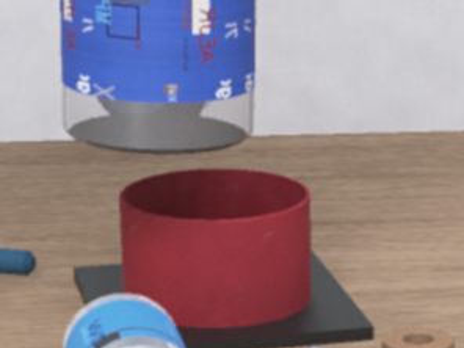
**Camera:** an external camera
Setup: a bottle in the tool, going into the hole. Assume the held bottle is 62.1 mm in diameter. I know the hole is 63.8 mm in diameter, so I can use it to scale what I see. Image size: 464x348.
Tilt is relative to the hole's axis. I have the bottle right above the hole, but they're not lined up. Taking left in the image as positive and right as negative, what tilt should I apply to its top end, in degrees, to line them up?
2°

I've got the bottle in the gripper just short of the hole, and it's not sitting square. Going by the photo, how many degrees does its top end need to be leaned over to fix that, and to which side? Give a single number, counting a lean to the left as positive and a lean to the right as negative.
2°

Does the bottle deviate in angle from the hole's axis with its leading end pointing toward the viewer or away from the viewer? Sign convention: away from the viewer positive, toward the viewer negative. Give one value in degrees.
-1

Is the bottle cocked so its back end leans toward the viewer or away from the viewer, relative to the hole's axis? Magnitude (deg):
1° away

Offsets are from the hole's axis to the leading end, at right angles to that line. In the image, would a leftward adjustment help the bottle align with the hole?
No

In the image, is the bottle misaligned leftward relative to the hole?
Yes

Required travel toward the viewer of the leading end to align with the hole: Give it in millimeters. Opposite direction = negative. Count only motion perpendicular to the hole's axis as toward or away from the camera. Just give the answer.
-28.9

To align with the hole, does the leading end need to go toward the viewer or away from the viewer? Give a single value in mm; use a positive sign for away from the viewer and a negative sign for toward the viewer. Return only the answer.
+28.9

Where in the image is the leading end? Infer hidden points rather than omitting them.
(158, 132)

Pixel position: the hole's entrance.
(215, 193)

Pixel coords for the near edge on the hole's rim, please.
(217, 219)

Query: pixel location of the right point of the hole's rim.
(306, 191)

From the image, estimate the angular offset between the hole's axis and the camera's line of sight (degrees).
74

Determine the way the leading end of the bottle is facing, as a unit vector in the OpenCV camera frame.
[-0.06, 0.94, 0.35]

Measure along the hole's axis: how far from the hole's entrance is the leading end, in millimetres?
29.4 mm

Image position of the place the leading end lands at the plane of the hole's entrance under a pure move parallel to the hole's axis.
(162, 218)

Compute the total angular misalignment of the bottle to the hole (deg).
2

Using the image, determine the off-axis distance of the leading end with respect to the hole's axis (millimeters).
34.2
